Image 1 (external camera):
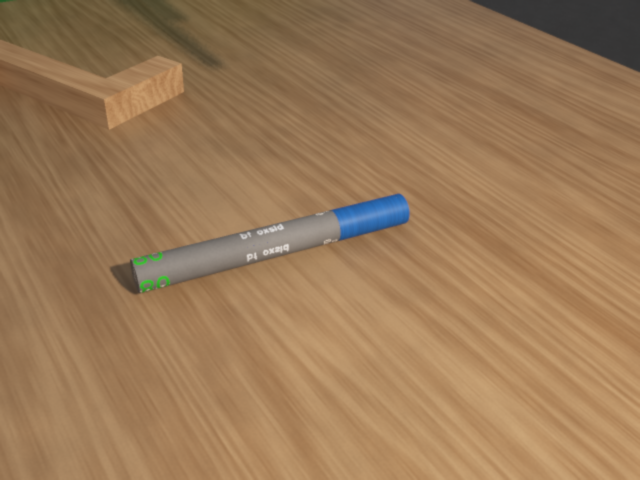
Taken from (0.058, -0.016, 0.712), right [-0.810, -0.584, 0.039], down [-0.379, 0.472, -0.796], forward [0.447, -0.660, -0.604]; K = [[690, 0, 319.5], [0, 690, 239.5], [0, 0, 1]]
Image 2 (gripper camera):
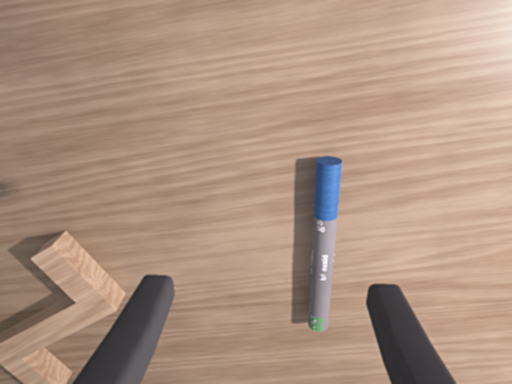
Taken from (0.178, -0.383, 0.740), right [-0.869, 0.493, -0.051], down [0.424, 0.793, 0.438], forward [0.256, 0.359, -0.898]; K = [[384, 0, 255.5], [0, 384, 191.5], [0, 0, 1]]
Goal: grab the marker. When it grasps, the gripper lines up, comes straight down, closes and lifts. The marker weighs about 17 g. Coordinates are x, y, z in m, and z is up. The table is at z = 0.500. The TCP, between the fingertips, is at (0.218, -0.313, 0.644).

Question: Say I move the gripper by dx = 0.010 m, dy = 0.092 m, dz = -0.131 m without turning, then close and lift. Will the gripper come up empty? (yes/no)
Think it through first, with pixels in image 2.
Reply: Open fingertips: (280, 262) and (366, 265)
Their height above the table: 0.014 m
Way in: clear.
The fingers overlap it by 0.002 m from their tips.
They meet a corner or a slope.
That's too steep for friction to hold.
Answer: yes

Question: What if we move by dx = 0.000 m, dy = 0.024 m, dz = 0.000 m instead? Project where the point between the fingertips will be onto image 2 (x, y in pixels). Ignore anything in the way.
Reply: (303, 340)

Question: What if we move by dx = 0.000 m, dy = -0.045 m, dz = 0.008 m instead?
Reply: (184, 190)

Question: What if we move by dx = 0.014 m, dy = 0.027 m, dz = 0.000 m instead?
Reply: (272, 358)

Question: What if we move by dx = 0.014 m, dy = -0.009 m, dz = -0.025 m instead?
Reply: (227, 244)
